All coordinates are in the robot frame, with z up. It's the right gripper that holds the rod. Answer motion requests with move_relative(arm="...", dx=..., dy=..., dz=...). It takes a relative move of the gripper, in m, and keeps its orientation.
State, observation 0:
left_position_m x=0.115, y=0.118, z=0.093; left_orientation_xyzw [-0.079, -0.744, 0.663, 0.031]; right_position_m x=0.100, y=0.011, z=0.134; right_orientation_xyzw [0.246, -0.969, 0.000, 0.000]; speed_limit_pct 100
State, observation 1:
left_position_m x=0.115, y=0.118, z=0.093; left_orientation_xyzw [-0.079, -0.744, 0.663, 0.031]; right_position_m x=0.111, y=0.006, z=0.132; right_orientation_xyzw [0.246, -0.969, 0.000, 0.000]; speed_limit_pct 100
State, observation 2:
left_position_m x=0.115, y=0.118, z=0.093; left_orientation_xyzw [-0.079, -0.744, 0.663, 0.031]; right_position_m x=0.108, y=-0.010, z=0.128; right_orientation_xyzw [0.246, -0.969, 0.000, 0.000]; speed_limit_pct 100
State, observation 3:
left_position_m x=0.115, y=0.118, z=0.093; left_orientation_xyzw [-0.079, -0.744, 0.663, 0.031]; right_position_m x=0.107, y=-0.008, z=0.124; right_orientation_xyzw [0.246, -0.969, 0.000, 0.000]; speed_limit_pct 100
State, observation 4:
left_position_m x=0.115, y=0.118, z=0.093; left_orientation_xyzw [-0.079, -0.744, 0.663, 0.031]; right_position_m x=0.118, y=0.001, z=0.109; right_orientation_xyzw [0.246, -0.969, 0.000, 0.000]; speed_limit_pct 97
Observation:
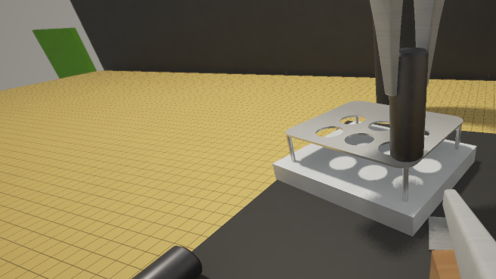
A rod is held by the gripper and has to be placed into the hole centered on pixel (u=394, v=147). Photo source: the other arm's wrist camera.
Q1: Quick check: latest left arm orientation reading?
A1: [-0.079, -0.744, 0.663, 0.031]

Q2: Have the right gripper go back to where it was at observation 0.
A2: move_relative(arm="right", dx=-0.018, dy=0.010, dz=0.025)

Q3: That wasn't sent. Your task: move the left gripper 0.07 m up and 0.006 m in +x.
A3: move_relative(arm="left", dx=0.006, dy=0.000, dz=0.070)
